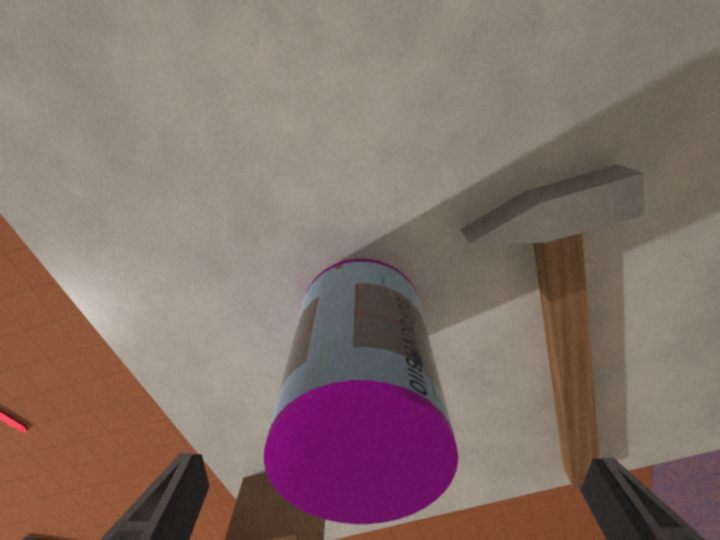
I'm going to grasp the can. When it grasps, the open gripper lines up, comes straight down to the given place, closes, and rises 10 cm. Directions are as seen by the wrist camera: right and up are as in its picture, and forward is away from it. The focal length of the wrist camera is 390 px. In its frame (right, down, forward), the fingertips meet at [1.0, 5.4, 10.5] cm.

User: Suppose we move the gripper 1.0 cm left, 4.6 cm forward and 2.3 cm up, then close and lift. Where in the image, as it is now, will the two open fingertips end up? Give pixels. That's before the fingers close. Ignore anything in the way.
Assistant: [227, 350] and [490, 353]

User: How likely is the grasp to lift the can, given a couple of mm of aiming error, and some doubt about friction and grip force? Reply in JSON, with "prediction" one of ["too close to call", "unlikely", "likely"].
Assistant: {"prediction": "unlikely"}

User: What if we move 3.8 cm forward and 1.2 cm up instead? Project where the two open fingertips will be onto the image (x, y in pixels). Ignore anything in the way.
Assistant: [247, 382] and [524, 385]
